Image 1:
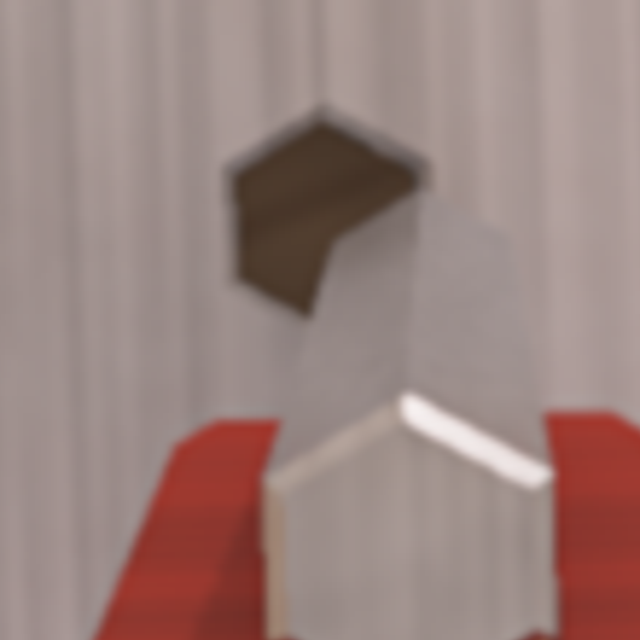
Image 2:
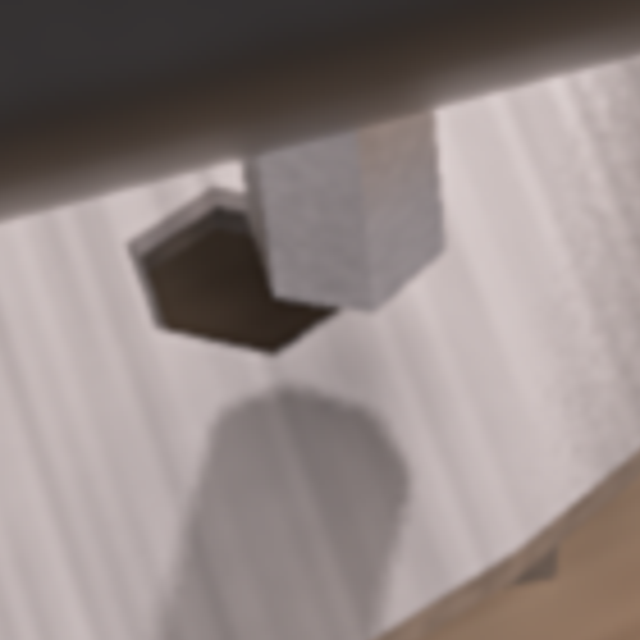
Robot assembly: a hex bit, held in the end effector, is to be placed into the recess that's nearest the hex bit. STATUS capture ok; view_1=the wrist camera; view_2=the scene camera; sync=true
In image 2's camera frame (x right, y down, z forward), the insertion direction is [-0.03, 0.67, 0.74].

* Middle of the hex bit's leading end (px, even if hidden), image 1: (425, 289)
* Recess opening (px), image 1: (329, 224)
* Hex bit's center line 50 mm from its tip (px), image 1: (416, 449)
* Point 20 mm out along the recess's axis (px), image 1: (386, 197)
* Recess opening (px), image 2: (244, 270)
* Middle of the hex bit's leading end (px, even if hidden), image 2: (347, 240)
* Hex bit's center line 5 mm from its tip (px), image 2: (340, 177)
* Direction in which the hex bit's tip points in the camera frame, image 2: [0.09, 0.52, 0.85]
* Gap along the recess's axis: 4 mm
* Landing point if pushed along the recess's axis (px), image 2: (341, 307)
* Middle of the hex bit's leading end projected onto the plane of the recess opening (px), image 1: (411, 293)

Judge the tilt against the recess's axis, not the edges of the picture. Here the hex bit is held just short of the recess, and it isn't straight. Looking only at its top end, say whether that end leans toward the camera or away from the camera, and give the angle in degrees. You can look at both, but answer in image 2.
Toward the camera, 11°

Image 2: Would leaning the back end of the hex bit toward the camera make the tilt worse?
Yes

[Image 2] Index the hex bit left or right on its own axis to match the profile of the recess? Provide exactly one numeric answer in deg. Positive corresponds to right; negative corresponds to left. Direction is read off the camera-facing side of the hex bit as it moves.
0

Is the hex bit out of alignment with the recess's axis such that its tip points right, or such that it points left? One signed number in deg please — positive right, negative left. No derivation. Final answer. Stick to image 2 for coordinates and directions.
6

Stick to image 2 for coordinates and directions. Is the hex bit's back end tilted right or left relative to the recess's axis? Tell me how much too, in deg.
Left, 6°

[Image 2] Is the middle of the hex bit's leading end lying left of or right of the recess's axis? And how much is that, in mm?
Right, 5 mm

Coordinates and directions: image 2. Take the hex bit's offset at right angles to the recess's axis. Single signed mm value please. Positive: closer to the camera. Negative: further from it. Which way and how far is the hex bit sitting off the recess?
2
